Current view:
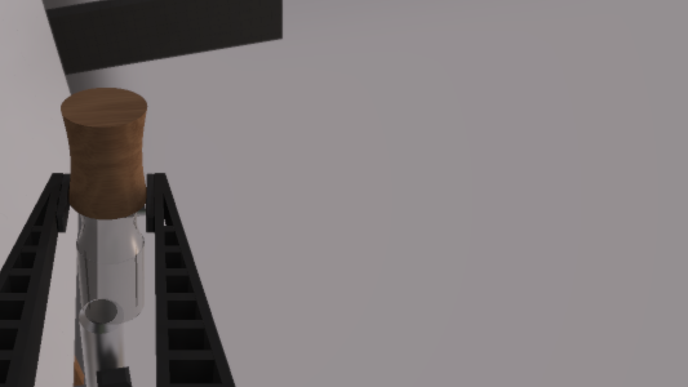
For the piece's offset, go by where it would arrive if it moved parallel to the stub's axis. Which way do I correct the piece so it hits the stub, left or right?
left
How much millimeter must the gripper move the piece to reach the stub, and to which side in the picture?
4 mm to the left
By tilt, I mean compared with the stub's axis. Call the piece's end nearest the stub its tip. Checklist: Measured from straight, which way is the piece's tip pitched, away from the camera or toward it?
The tip is pitched 5° toward the camera.
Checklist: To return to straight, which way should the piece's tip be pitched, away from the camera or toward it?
The tip should be pitched 5° away from the camera.
